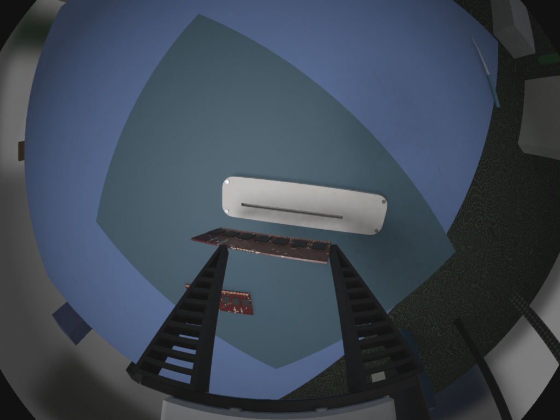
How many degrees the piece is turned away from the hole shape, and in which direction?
5° counterclockwise
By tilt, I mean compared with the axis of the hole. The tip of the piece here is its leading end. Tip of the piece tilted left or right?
Right
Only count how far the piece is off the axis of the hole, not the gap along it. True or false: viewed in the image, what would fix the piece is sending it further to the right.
True
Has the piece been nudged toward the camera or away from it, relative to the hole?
Away from it
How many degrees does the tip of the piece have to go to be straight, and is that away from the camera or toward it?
7°, toward the camera
